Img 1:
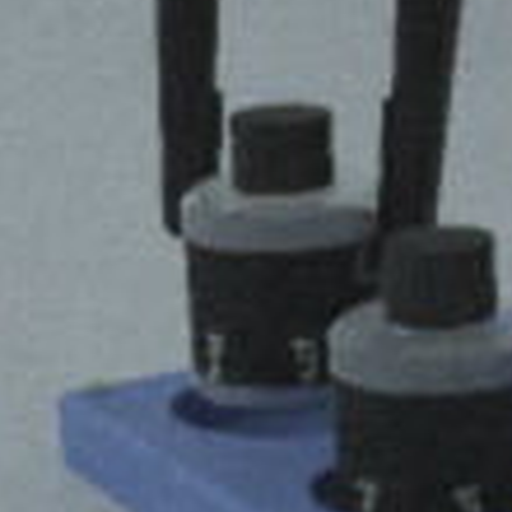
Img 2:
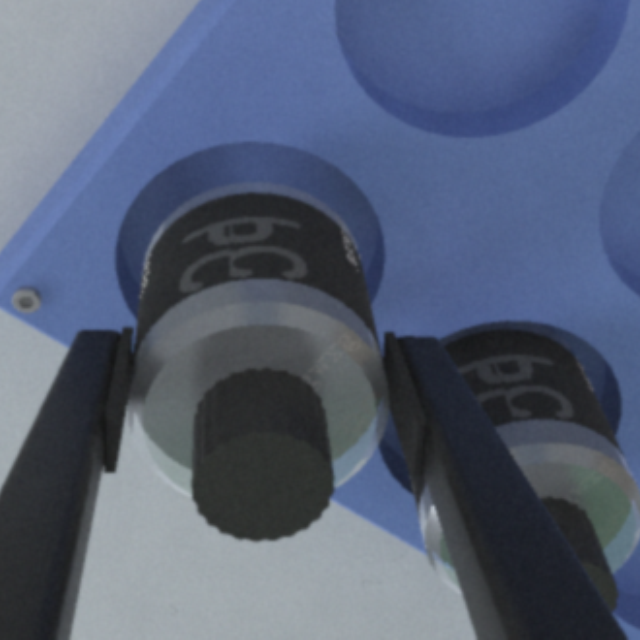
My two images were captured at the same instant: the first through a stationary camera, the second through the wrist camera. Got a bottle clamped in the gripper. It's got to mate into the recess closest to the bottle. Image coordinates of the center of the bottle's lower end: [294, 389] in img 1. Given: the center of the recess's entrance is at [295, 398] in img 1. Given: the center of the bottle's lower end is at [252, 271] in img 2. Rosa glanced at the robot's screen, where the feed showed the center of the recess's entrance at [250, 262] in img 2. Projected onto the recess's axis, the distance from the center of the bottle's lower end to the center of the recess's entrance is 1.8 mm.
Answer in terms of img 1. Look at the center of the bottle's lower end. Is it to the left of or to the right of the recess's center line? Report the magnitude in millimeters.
0.0 mm
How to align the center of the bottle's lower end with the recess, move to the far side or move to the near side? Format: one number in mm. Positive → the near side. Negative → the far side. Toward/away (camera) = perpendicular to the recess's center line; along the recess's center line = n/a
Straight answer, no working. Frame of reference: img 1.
-0.5
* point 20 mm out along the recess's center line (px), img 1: [288, 285]
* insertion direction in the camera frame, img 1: [0.08, 0.94, 0.34]
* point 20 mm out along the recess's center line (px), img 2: [253, 338]
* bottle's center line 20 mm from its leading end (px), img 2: [256, 348]
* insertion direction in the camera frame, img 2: [-0.05, -0.42, 0.90]
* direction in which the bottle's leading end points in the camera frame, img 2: [-0.06, -0.42, 0.91]
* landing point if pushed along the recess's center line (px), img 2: [252, 265]
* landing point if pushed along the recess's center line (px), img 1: [295, 399]
